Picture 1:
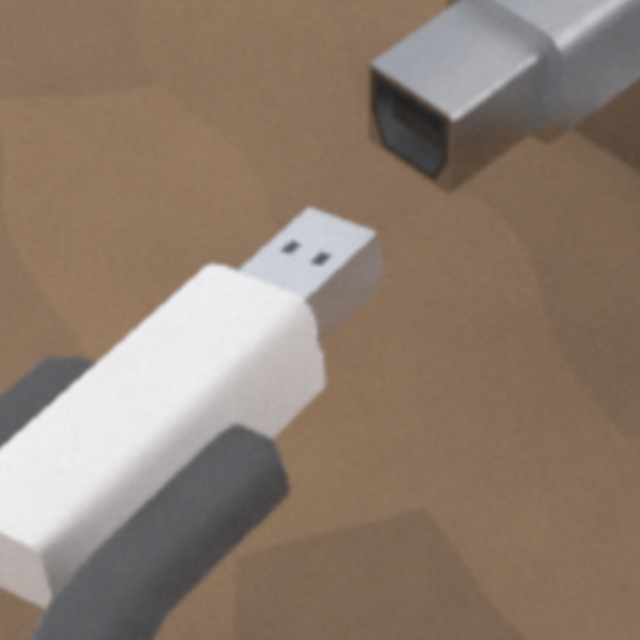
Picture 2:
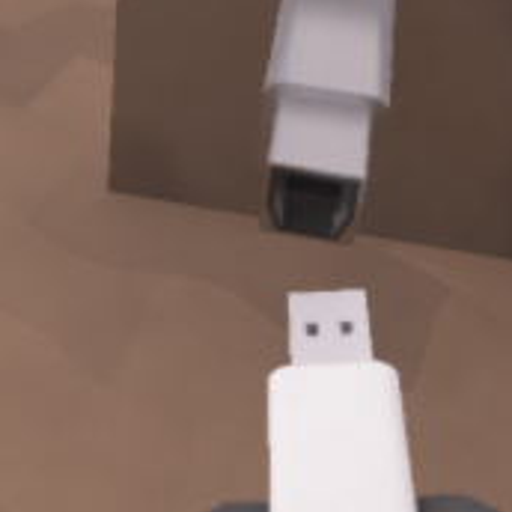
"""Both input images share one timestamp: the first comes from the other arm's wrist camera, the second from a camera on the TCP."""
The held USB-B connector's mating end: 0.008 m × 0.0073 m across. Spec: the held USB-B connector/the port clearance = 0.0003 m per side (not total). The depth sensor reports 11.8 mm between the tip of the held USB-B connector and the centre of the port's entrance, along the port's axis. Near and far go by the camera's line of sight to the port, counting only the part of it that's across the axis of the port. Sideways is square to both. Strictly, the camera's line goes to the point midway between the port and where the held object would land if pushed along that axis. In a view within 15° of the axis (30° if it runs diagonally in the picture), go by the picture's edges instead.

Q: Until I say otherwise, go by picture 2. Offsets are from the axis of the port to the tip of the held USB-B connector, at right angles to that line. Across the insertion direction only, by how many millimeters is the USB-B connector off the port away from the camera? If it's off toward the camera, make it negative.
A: +5.0 mm
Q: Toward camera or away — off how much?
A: 5.0 mm away from the camera.
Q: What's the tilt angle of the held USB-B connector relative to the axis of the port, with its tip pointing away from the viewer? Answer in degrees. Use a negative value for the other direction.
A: 1
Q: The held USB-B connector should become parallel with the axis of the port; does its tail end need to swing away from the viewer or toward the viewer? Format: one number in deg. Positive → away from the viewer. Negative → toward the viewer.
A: 1
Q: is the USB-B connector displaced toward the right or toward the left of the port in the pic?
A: toward the right
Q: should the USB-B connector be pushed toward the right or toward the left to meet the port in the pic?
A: toward the left
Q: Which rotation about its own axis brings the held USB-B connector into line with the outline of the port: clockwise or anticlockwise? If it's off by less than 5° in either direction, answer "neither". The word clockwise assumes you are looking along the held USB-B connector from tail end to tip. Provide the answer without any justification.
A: clockwise
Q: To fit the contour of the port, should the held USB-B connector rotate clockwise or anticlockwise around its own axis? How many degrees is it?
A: clockwise, 12°
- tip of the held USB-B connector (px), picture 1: (349, 249)
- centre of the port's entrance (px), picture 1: (409, 129)
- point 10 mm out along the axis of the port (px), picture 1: (335, 183)
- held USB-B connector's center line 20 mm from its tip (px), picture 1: (212, 376)
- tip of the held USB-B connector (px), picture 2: (328, 315)
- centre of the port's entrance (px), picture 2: (310, 205)
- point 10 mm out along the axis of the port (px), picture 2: (303, 265)
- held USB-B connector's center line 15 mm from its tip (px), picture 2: (336, 424)
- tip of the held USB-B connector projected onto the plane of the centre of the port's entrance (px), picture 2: (335, 242)
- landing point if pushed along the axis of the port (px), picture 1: (436, 184)
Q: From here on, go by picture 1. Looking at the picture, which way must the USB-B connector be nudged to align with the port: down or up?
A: Up
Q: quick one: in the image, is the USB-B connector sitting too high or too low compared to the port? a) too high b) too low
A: b
